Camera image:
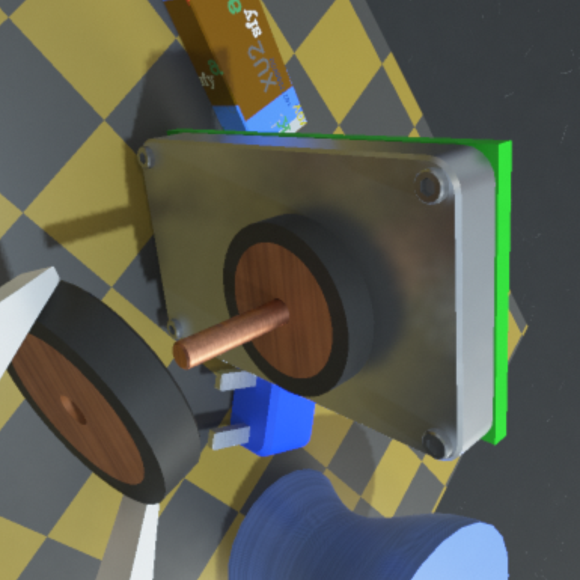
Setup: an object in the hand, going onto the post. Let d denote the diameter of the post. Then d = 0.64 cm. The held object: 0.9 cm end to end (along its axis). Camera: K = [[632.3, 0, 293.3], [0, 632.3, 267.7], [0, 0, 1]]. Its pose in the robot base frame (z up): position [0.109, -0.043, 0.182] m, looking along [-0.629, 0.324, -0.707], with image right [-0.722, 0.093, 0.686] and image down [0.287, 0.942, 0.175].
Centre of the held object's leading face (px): (113, 376)
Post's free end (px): (179, 356)
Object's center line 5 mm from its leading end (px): (92, 394)
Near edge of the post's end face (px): (184, 354)
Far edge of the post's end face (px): (174, 358)
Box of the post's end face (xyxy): [172, 344, 186, 368]
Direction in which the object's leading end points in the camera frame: [0.59, -0.53, 0.61]
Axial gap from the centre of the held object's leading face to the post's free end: 17.7 mm
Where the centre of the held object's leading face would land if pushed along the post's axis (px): (193, 341)
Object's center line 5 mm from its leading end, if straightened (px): (88, 387)
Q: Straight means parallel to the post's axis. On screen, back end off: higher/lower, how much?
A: Lower, 16°
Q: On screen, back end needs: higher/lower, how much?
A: Higher, 16°
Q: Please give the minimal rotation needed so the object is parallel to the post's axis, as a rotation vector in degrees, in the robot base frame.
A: [0, 7, -15]
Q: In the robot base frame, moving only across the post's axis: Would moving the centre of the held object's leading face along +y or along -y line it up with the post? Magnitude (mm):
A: +y, 5.3 mm
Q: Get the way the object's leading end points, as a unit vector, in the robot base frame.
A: [-0.96, -0.25, -0.12]
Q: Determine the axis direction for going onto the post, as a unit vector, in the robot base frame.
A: [-1.00, 0.00, 0.00]
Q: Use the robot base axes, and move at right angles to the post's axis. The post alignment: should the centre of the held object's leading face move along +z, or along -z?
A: -z
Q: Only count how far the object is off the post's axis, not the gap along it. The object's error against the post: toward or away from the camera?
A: Toward
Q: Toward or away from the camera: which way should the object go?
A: Away from the camera
